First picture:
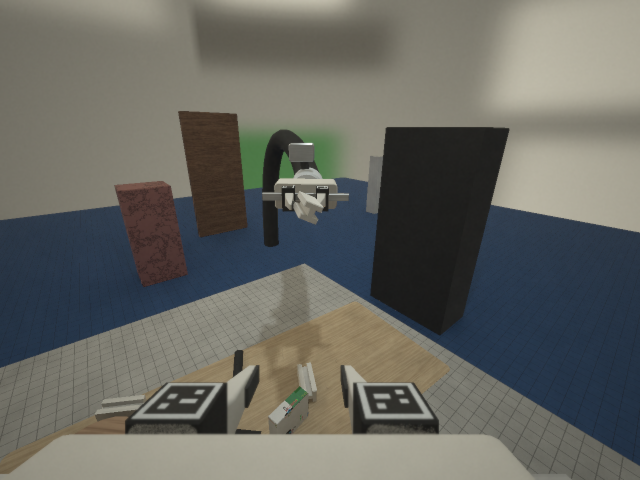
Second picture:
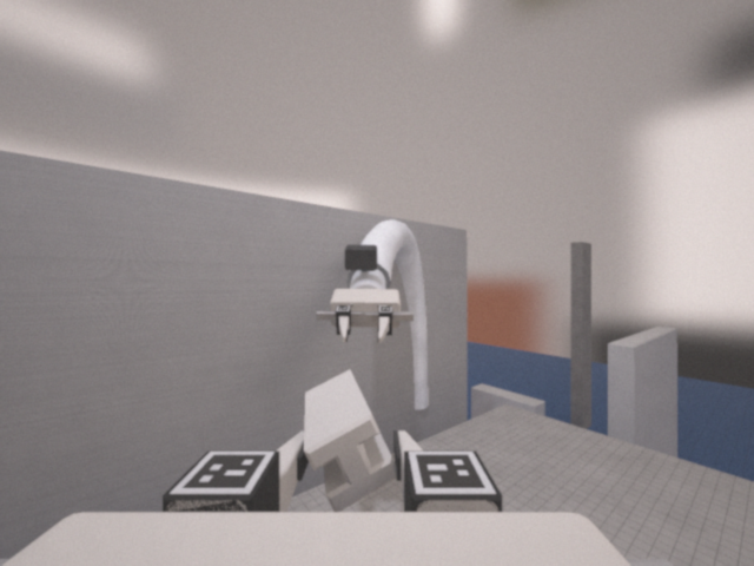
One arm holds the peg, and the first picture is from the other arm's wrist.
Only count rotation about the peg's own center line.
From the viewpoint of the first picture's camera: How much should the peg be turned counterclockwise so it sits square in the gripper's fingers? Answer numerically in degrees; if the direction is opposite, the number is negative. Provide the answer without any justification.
25

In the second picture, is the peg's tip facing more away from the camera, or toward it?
Away

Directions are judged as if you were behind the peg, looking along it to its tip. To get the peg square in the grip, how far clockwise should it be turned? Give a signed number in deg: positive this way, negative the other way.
25

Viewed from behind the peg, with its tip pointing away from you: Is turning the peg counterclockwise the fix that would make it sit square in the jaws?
No
